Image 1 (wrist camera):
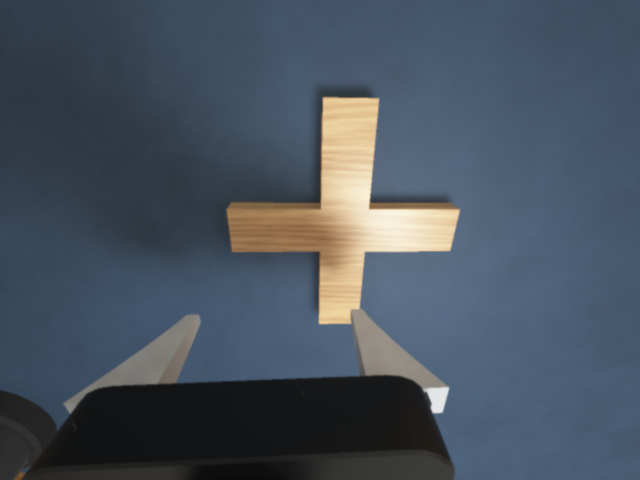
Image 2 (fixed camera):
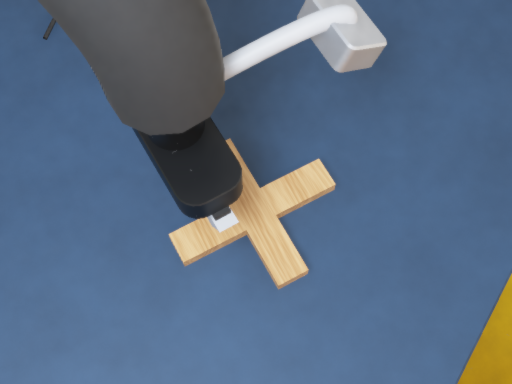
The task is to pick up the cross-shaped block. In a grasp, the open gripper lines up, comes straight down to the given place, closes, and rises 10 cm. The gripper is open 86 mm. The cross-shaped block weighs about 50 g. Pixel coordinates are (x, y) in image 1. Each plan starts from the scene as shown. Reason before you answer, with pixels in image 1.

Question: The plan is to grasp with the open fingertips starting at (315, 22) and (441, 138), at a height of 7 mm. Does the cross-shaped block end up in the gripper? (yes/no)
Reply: Way in: clear.
Between the pads: nothing. They close 3 mm to the side of it.
Answer: no

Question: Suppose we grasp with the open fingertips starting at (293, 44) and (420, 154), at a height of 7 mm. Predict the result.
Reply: Way in: clear.
The fingers overlap it by 5 mm from their tips.
They only catch its edge, so the first finger pushes it aside.
Answer: A finger catches its edge, and pushes it aside.
